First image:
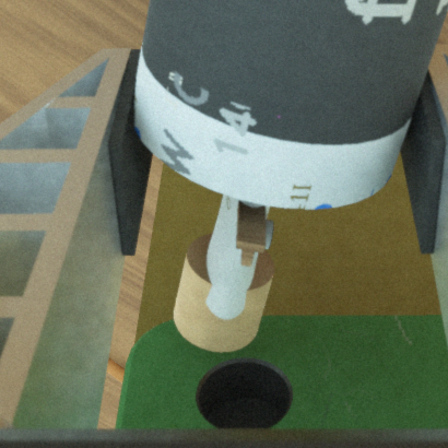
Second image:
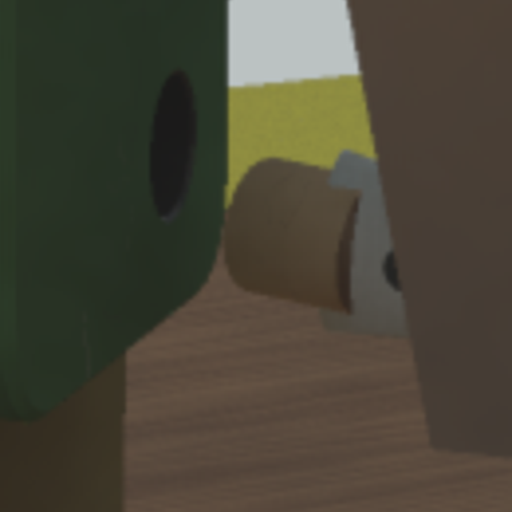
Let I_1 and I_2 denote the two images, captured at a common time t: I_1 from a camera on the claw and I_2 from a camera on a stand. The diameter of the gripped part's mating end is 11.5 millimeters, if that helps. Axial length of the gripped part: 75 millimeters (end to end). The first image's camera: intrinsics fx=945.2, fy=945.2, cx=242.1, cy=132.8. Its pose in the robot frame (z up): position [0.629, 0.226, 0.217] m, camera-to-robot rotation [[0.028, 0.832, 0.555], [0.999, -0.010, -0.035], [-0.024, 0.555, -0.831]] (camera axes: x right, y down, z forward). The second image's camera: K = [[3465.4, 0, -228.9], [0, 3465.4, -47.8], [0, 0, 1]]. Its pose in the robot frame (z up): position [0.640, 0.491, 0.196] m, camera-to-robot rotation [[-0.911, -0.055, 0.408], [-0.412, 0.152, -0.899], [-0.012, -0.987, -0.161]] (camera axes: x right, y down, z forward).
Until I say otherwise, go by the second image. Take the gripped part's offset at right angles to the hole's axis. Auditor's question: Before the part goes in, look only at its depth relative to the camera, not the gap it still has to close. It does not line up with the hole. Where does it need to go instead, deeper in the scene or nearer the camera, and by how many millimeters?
Nearer the camera, 5.4 mm
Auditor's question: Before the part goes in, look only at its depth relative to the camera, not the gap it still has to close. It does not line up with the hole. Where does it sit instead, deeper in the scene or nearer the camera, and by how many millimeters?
Deeper in the scene, 5.4 mm
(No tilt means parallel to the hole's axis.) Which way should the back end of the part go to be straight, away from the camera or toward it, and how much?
Away from the camera, 12 degrees.
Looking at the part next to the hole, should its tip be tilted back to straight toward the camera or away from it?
Its tip should be tilted back toward the camera.
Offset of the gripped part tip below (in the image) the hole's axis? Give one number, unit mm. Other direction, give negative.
5.8
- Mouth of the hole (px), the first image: (244, 394)
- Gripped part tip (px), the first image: (215, 322)
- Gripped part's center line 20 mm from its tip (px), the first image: (245, 201)
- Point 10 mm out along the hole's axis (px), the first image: (242, 339)
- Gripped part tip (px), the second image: (256, 223)
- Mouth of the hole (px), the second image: (173, 145)
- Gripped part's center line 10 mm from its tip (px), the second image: (363, 246)
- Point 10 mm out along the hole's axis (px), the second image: (290, 155)
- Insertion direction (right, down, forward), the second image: [-0.91, -0.06, 0.41]
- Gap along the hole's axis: 6.0 mm
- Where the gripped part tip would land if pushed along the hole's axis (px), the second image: (187, 216)
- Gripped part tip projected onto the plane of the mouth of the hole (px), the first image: (217, 354)
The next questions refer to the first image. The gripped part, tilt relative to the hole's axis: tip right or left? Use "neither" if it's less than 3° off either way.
Left
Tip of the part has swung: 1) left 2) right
1
